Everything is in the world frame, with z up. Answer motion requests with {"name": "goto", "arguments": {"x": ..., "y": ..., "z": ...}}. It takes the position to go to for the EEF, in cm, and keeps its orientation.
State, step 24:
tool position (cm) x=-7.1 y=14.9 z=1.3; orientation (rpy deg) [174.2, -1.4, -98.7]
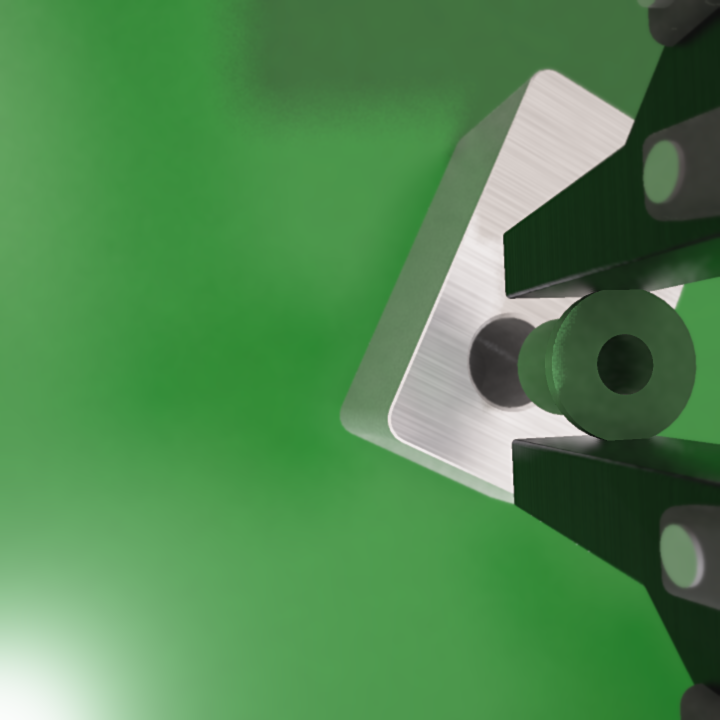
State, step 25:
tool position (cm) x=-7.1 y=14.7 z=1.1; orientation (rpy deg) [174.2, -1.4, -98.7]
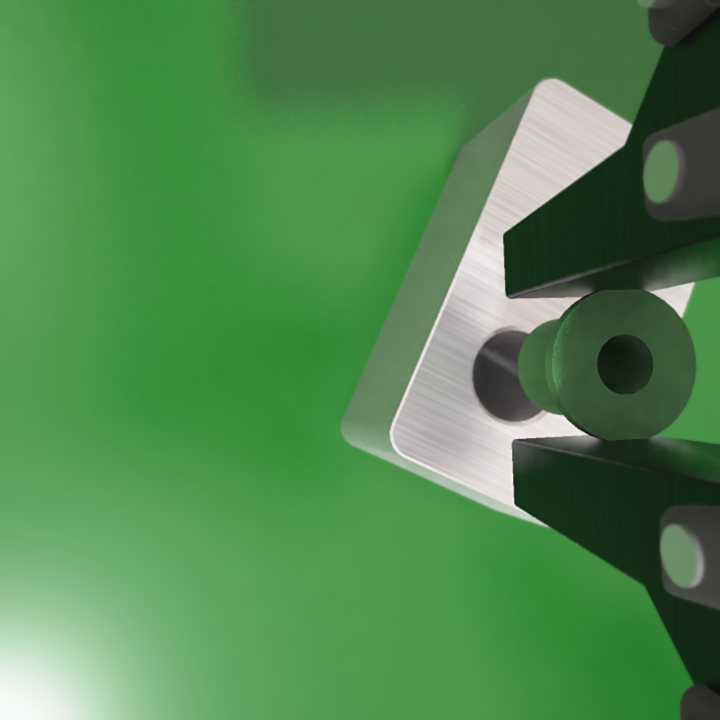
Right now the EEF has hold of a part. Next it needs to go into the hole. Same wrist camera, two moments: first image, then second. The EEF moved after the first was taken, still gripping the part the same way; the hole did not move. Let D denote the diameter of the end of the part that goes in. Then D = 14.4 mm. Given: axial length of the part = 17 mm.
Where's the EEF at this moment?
x=-7.1 y=14.7 z=1.1
